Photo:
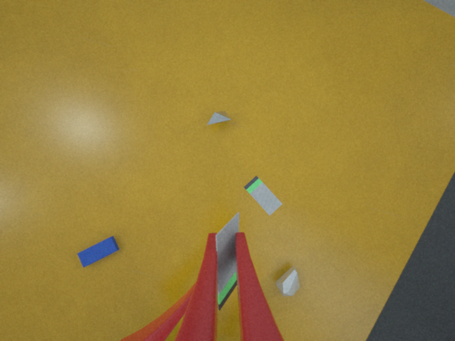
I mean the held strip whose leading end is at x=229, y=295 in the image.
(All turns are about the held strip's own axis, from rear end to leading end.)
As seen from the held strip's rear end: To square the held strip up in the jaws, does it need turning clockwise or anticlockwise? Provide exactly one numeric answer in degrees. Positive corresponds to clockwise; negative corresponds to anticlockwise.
-31
